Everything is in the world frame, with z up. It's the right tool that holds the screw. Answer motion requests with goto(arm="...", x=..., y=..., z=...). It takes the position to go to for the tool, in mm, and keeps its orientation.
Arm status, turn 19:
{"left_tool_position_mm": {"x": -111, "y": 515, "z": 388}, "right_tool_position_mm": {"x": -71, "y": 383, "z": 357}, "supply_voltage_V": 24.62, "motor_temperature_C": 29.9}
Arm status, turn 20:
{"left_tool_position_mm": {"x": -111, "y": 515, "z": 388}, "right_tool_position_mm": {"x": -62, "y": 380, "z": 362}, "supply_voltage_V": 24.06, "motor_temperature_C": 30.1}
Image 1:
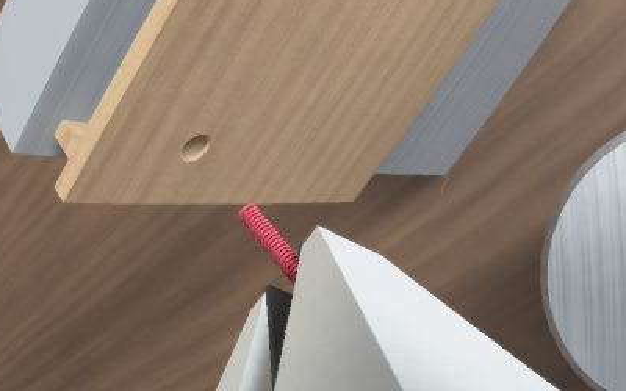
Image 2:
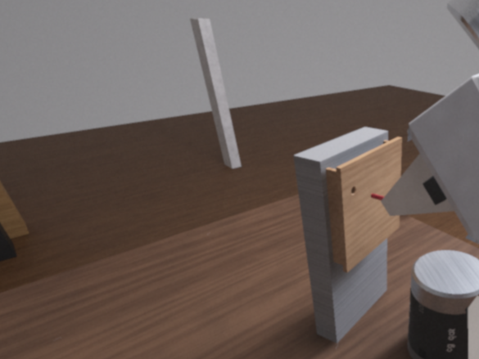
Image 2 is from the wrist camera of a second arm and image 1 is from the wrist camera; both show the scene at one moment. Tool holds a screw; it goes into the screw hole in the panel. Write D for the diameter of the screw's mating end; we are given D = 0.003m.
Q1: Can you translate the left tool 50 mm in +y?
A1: goto(arm="left", x=-111, y=565, z=388)
